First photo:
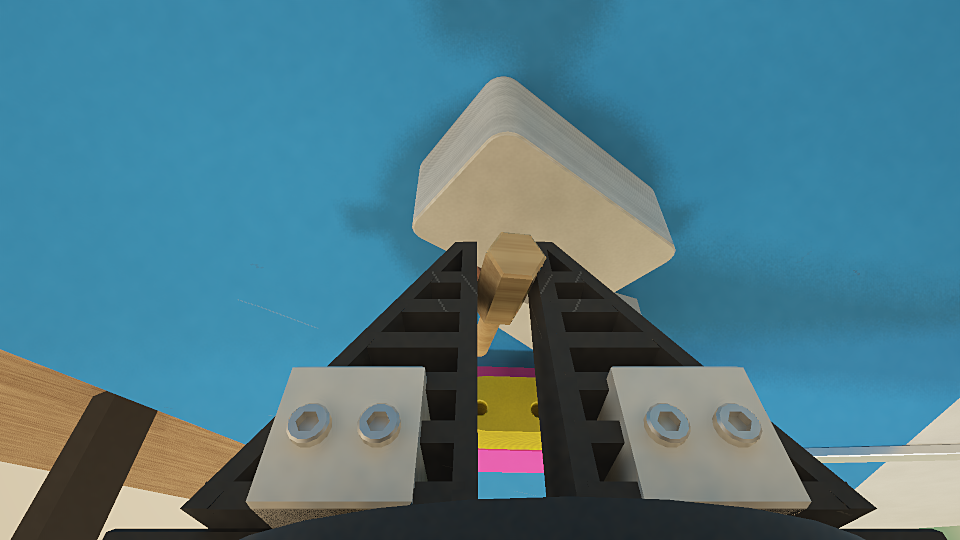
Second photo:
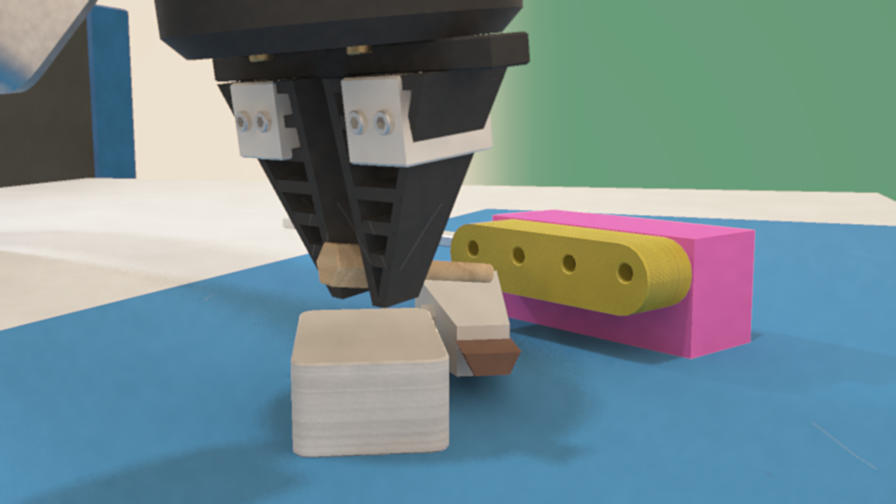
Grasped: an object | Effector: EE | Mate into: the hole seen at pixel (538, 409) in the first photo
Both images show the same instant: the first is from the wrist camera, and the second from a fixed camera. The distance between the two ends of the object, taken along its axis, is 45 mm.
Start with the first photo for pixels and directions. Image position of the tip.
(479, 347)
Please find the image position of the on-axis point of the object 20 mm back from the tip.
(492, 315)
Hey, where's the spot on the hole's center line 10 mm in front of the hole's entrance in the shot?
(543, 398)
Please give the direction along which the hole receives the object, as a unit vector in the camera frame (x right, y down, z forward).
[-0.06, 0.62, 0.78]
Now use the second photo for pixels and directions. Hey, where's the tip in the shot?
(488, 273)
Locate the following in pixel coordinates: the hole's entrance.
(568, 263)
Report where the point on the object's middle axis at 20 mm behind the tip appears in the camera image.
(421, 269)
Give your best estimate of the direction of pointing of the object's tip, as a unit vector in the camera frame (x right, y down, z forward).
[0.80, 0.06, 0.60]
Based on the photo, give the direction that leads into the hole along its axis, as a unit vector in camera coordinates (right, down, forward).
[0.76, -0.09, 0.65]
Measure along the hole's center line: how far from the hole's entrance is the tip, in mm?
57.1 mm
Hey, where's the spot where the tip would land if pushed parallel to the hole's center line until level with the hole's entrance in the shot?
(636, 251)
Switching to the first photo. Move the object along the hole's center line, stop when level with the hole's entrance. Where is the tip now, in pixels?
(468, 425)
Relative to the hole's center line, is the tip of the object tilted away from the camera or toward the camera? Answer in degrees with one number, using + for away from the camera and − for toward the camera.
7
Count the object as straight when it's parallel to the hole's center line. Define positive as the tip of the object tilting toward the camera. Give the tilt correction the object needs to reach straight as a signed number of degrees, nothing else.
7
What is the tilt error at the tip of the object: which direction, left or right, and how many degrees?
Left, 7°
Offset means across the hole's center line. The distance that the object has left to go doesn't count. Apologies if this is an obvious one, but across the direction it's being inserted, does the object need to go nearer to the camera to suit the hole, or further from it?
further
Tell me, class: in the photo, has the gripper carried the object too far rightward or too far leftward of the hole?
It has carried it too far leftward.
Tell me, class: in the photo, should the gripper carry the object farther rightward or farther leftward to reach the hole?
It should carry it farther rightward.
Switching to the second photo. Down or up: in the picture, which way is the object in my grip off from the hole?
up
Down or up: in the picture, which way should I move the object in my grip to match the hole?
down
